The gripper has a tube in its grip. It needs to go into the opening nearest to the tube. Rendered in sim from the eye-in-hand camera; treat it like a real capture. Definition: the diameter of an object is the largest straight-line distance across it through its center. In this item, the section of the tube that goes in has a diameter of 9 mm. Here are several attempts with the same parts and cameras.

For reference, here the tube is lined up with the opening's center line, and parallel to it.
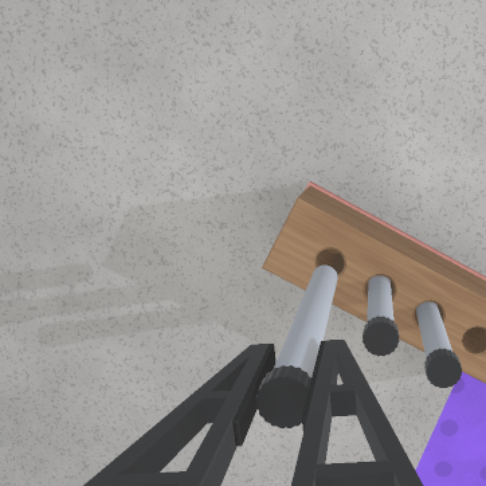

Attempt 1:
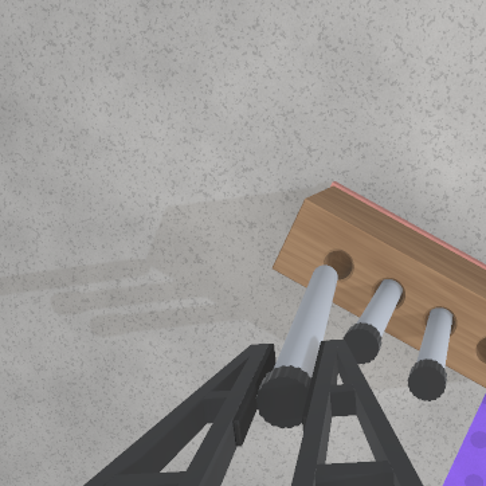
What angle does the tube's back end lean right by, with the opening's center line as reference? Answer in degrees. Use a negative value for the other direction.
10.1
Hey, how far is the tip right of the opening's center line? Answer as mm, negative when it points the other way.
-0.5
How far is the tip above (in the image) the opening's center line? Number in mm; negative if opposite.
0.0
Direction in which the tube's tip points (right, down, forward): [0.00, -0.26, 0.96]
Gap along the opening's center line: 15.9 mm
